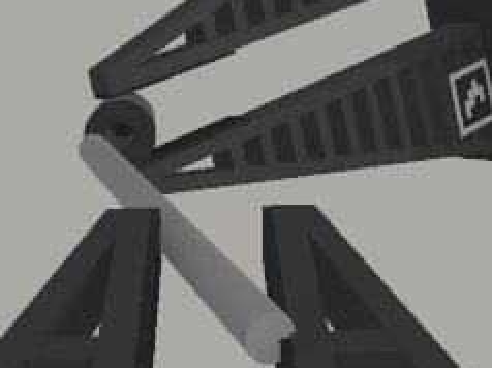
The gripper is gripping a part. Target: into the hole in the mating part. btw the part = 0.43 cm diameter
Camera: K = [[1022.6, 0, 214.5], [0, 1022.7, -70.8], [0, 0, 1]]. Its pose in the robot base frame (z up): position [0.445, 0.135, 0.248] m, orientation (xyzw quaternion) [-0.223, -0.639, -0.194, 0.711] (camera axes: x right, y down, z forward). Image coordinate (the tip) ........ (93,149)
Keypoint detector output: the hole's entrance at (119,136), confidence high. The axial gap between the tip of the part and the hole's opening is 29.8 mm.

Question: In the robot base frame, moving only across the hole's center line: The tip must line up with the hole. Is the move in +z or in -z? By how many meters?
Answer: +z, 0.0028 m
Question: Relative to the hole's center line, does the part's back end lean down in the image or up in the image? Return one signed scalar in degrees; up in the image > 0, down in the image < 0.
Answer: -7
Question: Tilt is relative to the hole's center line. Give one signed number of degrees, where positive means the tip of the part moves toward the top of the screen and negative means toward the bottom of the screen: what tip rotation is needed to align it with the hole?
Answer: -7
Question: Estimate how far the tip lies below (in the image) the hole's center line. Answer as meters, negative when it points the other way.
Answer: -0.0010
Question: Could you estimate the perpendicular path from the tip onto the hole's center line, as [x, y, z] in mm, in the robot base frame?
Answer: [0.8, 0.9, 2.8]
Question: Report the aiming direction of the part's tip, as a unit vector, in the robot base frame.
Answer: [-0.82, 0.51, -0.24]
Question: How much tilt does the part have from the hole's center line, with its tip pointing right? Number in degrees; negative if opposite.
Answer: -15
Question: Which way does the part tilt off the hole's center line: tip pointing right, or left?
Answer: Left
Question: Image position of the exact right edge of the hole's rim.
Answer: (133,136)
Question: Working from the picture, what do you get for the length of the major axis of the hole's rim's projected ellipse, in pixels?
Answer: 27 px
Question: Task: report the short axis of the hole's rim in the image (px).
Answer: 26 px
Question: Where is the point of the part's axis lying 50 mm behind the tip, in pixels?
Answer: (204,267)
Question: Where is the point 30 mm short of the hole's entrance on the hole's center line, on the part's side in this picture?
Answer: (113,156)
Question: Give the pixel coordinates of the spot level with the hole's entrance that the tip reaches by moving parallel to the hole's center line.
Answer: (103,130)
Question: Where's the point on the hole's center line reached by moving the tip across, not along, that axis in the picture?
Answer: (113,156)
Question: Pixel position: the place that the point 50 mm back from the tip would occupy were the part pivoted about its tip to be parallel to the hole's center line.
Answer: (62,206)
